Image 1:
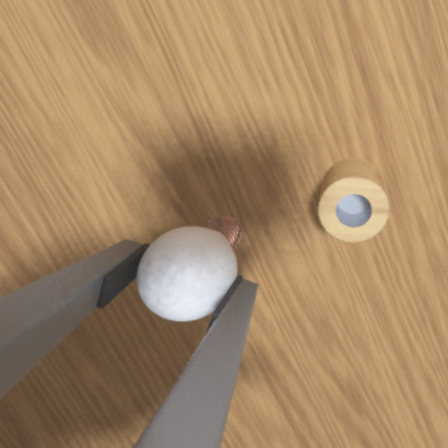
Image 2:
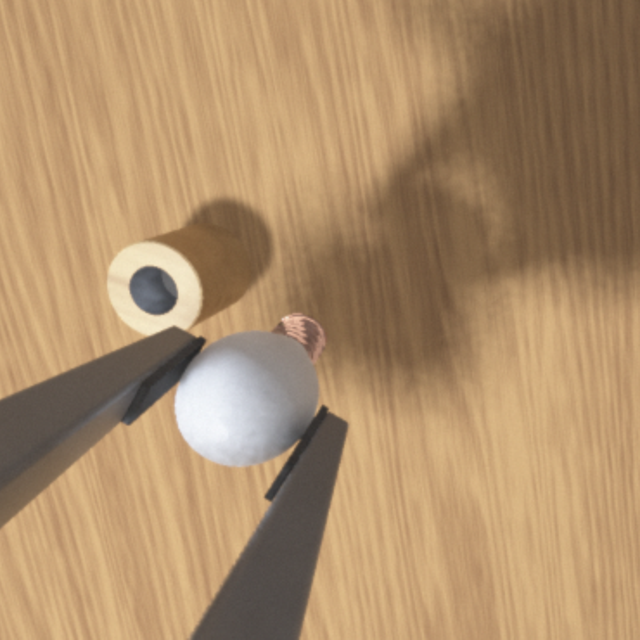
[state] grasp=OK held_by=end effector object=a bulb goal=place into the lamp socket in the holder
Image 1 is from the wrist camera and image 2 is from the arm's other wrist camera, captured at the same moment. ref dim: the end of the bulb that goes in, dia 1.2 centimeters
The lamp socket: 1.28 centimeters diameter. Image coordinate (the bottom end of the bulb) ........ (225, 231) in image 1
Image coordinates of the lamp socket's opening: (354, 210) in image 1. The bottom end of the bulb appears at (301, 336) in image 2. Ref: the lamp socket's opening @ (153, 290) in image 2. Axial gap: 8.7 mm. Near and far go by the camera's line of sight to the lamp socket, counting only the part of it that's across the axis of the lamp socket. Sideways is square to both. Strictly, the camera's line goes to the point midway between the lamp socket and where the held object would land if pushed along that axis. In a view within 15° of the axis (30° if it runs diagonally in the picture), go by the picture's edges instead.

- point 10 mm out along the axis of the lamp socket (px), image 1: (354, 222)
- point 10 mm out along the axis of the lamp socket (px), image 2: (123, 303)
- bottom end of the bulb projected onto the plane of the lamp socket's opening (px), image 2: (318, 323)
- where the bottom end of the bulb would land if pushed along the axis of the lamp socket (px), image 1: (231, 220)
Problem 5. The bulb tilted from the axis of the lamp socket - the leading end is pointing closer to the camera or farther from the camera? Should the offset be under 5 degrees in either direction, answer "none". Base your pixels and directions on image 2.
none
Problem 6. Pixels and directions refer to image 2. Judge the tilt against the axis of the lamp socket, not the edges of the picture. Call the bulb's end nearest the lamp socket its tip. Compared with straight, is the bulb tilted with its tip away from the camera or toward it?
It's tilted with its tip away from the camera.
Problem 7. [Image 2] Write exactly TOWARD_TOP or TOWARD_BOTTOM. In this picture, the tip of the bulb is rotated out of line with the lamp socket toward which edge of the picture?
TOWARD_TOP
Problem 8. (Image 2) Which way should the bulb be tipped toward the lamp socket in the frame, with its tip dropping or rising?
dropping
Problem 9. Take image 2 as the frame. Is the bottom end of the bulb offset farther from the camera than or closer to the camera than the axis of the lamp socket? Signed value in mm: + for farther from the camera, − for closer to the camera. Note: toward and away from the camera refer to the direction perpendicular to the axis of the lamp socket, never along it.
-33
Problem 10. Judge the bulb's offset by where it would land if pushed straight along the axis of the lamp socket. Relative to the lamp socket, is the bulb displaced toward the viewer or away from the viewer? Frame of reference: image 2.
Toward the viewer
